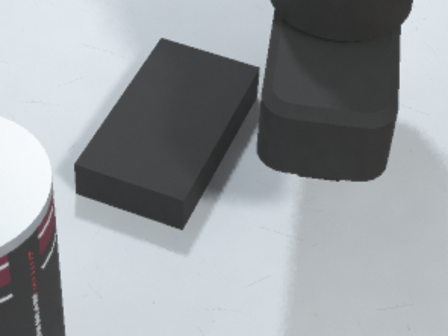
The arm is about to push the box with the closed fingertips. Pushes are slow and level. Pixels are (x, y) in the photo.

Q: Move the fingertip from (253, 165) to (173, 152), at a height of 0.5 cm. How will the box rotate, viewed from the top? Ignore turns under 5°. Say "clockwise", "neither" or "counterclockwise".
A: clockwise
